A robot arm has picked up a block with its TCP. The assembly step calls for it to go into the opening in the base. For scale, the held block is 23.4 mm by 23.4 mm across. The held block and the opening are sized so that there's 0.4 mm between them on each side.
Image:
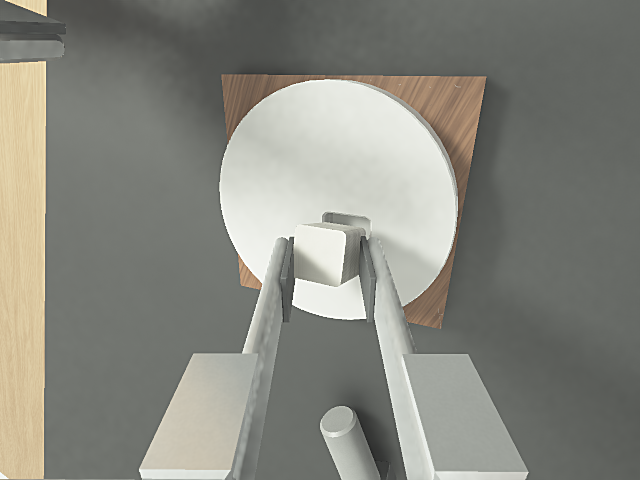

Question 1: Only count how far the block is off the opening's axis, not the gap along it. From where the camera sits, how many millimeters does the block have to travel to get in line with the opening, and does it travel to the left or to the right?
1.0 mm, to the left
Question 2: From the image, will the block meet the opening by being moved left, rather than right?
Yes
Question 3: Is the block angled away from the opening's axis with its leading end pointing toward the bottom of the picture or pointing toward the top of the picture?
Down
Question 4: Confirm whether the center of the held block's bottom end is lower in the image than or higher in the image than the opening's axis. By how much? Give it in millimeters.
0.4 mm lower
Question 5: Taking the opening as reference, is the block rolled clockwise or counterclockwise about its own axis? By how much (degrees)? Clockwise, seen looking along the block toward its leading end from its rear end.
1 degree counterclockwise
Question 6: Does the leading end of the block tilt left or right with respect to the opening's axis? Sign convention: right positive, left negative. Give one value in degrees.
5
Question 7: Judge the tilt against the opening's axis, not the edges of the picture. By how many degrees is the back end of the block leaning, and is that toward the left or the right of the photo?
5°, toward the left.
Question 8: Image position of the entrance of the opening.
x=345, y=238
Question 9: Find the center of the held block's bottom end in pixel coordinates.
x=340, y=248
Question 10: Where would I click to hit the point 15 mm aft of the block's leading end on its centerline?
x=328, y=252
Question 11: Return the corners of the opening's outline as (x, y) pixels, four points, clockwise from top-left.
x=323, y=212, x=370, y=219, x=367, y=262, x=323, y=255
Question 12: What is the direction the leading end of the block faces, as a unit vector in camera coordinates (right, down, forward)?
[0.41, -0.08, 0.91]
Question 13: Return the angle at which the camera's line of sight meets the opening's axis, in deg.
28
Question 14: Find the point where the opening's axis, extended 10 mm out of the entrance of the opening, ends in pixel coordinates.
x=339, y=245
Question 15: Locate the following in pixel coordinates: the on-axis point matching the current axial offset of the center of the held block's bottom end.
x=338, y=247
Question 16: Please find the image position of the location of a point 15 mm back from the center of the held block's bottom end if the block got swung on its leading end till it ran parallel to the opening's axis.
x=330, y=262
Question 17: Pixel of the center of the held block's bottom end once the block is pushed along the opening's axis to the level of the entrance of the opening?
x=347, y=239
